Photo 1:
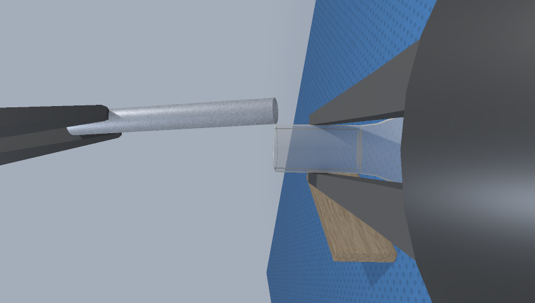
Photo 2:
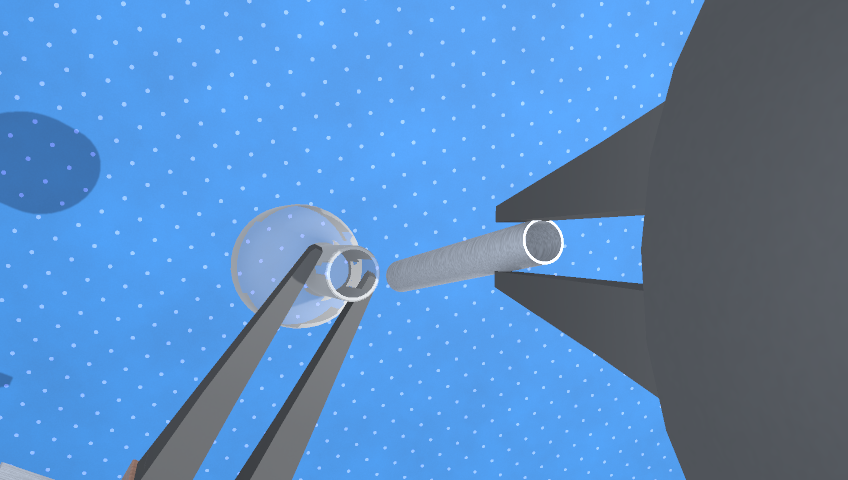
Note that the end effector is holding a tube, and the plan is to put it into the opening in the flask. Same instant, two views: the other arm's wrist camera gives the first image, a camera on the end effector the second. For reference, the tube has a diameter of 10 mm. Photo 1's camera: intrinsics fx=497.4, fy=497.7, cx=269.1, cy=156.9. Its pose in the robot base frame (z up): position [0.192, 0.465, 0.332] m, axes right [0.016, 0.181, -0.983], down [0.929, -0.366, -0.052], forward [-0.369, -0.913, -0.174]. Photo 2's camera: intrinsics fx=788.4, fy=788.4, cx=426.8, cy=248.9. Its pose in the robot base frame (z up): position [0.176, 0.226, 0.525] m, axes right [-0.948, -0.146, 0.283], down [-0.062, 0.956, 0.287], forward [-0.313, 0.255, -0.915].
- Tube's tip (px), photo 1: x=275, y=110
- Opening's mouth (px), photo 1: x=275, y=148
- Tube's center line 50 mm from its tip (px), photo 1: x=154, y=118
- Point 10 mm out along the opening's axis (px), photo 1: x=248, y=147
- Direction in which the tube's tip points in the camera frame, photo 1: [0.97, -0.04, -0.23]
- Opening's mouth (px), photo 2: x=353, y=273
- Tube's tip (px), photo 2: x=401, y=276
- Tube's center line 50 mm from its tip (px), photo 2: x=468, y=259
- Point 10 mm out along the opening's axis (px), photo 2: x=363, y=274
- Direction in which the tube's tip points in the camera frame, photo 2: [-0.38, 0.12, 0.92]
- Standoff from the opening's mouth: 0.8 mm
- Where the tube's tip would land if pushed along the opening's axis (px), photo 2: x=400, y=276
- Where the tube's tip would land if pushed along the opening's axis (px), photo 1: x=277, y=110

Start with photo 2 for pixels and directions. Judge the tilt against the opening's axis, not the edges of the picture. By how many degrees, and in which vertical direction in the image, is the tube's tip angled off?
7° down

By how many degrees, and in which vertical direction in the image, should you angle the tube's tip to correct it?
7° up

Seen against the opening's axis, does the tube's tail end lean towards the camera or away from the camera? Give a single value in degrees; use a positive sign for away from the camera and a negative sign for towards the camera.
-1

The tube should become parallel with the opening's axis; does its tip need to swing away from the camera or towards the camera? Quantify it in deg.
Towards, 1°

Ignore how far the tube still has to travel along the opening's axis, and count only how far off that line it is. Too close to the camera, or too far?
Too far.

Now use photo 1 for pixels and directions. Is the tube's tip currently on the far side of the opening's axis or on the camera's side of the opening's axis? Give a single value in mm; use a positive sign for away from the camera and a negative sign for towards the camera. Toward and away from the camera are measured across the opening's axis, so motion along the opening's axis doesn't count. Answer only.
+6.4

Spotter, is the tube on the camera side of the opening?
No
